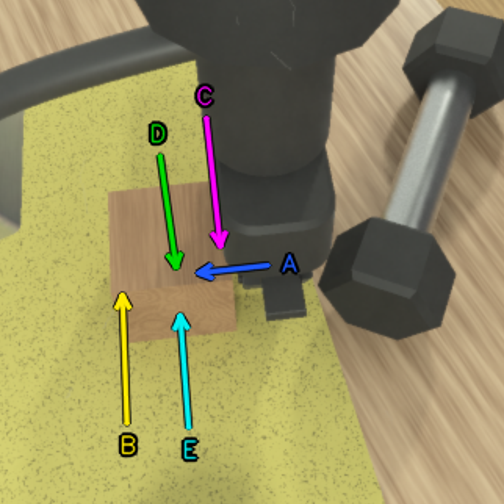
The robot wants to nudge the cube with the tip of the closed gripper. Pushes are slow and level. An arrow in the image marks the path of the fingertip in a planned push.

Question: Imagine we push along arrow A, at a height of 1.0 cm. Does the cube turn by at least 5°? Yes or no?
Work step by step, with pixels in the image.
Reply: The push goes from (268, 265) to (198, 273).
In the image, it goes mostly left.
The center of mass is at (173, 262). Projected to the push's height, it's at (176, 278).
The push's line passes through the center of mass.
Pushing left, through the center of mass, slides it with almost no turn.
Answer: No
